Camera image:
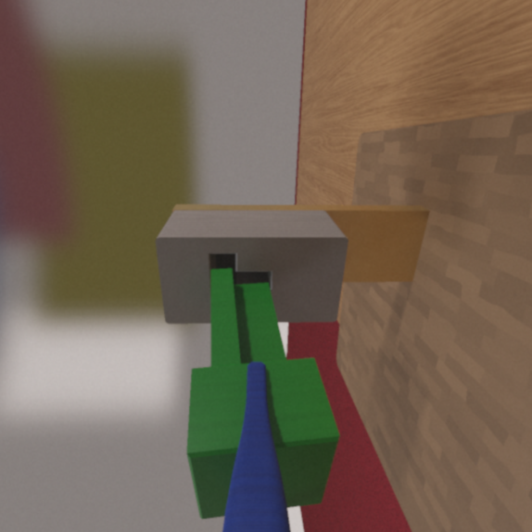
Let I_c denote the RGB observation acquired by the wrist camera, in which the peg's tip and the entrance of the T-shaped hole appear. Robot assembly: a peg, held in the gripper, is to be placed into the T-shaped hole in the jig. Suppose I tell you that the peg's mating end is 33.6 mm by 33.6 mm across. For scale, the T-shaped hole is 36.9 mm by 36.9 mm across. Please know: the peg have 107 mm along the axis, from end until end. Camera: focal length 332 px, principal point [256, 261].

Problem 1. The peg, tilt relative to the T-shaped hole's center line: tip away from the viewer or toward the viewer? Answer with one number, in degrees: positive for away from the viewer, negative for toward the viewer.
-8
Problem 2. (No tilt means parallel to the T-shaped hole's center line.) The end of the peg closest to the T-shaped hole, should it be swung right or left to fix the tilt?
It should be swung right.
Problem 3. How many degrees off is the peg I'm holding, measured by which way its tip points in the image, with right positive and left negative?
-4°
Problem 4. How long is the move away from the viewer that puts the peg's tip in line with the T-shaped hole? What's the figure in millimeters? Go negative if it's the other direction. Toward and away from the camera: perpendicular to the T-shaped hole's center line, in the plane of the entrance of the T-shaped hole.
-2
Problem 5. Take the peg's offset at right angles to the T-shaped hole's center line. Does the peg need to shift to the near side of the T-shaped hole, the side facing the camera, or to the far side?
near
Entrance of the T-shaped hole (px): [241, 281]
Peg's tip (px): [240, 289]
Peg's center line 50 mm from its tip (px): [248, 353]
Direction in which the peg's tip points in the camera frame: [-0.11, -0.55, 0.83]
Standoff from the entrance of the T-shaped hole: 6 mm
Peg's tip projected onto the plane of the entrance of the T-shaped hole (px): [240, 284]
